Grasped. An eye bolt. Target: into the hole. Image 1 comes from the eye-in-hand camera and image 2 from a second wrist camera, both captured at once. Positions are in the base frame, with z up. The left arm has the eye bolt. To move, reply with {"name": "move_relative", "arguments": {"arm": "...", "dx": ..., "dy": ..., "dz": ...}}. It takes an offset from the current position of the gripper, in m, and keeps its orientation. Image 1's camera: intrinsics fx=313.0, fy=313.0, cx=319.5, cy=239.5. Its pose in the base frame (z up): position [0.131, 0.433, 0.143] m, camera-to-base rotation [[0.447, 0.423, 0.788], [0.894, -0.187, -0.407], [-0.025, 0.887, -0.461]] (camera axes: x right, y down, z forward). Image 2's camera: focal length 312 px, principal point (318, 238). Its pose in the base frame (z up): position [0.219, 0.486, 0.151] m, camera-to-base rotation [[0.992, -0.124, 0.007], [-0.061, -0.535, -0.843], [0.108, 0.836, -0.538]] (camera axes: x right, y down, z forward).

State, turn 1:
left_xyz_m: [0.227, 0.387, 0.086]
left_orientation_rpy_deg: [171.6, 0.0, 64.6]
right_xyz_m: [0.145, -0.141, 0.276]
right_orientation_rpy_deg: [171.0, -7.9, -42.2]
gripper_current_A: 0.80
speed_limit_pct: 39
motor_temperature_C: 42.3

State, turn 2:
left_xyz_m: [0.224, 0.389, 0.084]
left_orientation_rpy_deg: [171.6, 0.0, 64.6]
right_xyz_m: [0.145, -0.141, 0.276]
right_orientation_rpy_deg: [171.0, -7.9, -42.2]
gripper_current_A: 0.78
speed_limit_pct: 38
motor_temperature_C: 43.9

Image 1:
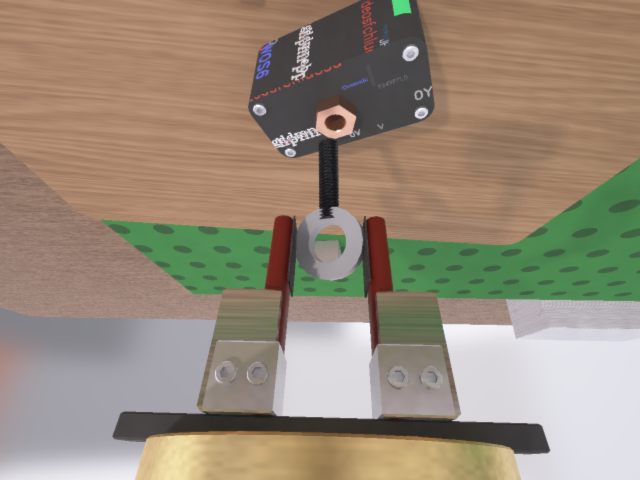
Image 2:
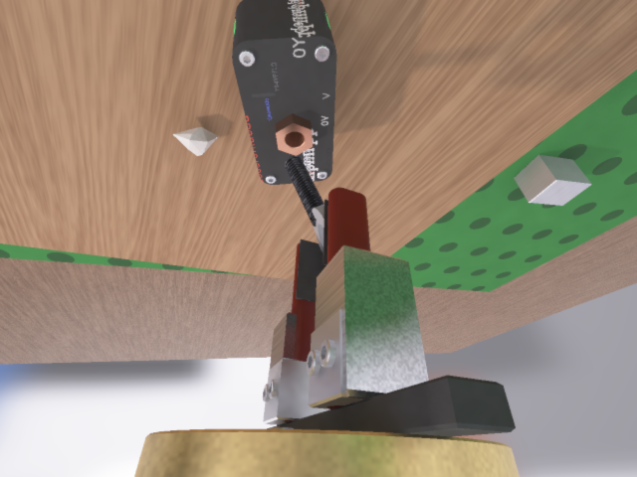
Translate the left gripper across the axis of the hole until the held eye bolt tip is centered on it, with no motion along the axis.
{"name": "move_relative", "arguments": {"arm": "left", "dx": 0.002, "dy": 0.002, "dz": 0.000}}
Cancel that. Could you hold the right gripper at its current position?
{"name": "move_relative", "arguments": {"arm": "right", "dx": 0.000, "dy": 0.000, "dz": 0.000}}
